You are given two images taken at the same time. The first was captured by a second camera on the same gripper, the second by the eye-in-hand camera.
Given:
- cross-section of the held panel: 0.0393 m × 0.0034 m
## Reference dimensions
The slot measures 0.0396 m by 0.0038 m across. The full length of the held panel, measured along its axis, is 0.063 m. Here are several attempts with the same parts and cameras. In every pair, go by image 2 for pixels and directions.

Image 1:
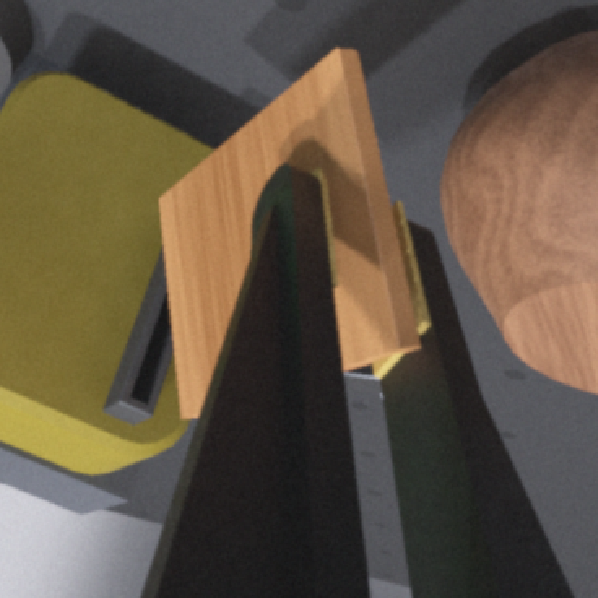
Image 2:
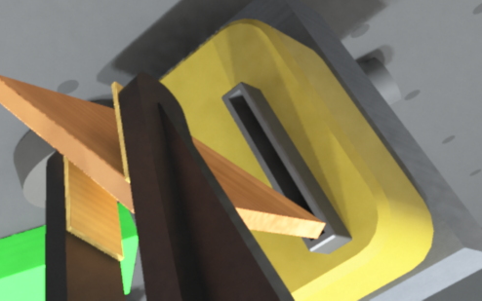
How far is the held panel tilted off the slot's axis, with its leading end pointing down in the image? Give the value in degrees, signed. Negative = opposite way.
-1
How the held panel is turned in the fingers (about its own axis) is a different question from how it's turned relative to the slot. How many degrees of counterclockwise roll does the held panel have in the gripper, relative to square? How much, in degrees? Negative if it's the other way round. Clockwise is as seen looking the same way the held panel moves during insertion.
24
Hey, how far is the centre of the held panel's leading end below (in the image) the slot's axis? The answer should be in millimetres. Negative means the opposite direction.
5.9
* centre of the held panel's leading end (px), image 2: x=243, y=178
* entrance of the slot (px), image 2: x=272, y=160
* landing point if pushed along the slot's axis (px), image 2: x=274, y=187
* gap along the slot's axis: 13.8 mm

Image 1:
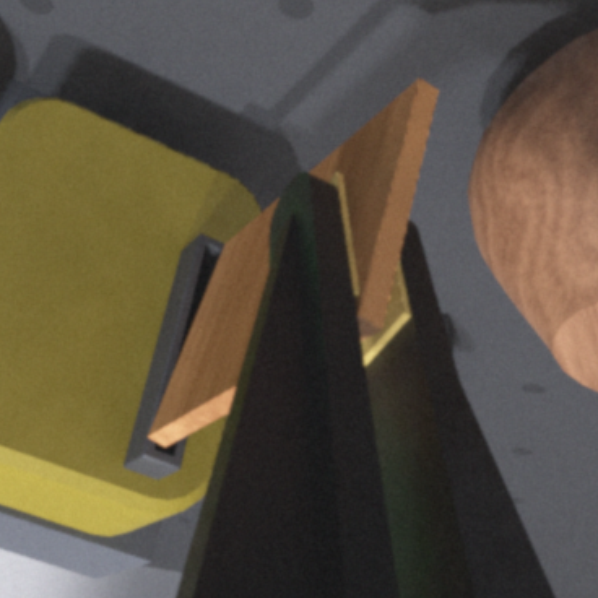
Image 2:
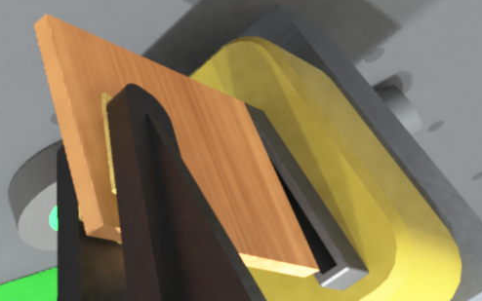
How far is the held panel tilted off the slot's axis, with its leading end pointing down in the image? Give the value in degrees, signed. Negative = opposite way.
0
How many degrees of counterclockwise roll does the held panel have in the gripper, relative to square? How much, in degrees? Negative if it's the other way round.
-8
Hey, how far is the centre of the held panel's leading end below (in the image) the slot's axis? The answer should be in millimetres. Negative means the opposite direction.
-0.2
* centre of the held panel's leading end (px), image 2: x=272, y=183
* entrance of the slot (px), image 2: x=277, y=185
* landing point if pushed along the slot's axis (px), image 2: x=277, y=184
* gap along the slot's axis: 2.2 mm

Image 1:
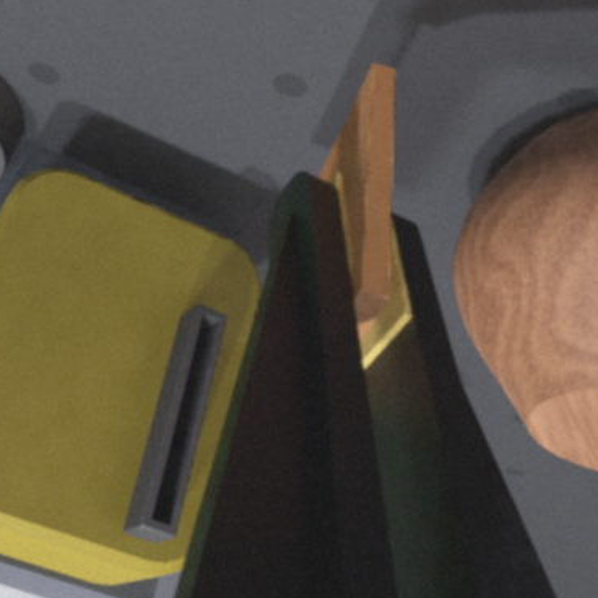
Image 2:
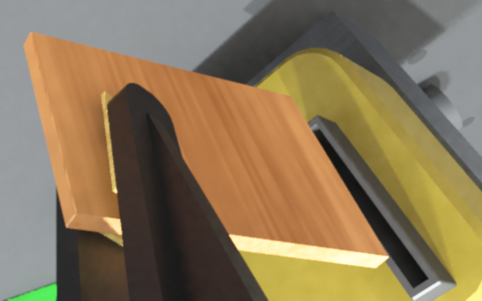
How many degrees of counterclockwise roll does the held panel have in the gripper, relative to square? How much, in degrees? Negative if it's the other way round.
-1
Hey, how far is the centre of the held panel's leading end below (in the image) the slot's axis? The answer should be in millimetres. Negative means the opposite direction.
-3.1
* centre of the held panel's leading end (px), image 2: x=329, y=173
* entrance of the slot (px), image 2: x=360, y=199
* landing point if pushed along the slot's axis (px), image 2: x=374, y=189
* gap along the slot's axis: 21.4 mm

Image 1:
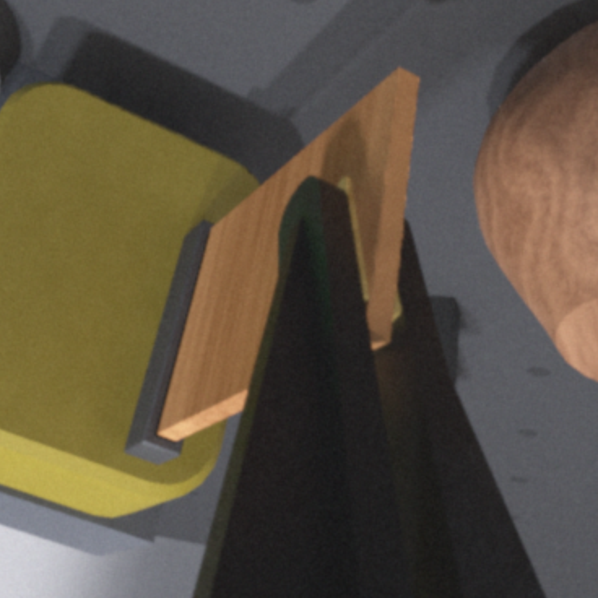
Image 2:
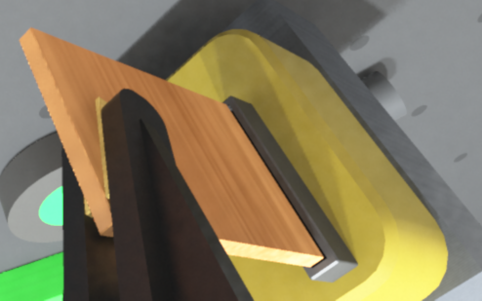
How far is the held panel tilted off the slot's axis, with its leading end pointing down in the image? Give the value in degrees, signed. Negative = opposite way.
0
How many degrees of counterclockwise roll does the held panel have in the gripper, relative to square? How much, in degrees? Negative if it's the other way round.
0
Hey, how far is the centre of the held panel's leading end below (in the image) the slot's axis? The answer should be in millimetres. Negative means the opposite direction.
0.0
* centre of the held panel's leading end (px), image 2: x=265, y=179
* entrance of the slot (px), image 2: x=267, y=179
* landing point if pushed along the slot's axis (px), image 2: x=267, y=179
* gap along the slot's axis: 0.8 mm

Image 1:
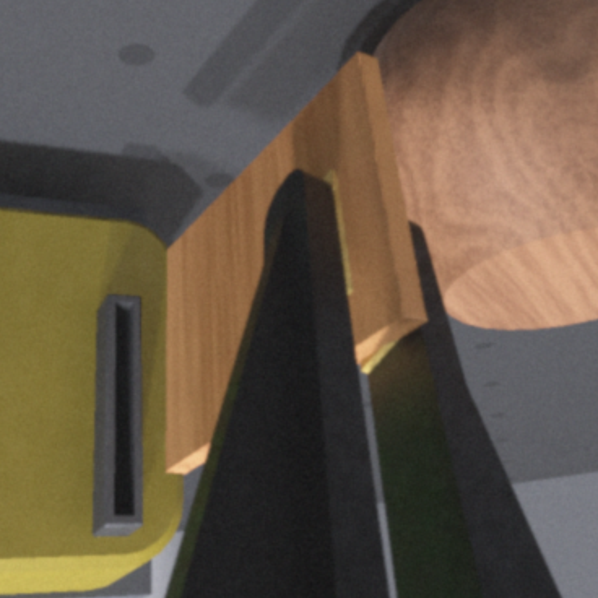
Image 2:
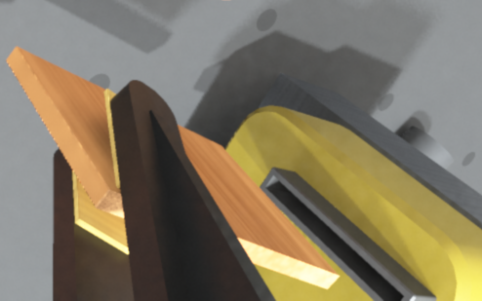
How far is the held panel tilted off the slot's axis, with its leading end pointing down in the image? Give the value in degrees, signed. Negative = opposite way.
8
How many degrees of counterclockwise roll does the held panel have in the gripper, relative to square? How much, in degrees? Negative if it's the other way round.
13
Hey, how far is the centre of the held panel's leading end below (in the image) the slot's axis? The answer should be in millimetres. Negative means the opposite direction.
-3.5
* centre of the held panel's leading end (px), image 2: x=269, y=210
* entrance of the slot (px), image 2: x=327, y=236
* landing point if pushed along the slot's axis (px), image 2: x=329, y=220
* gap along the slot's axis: 22.4 mm
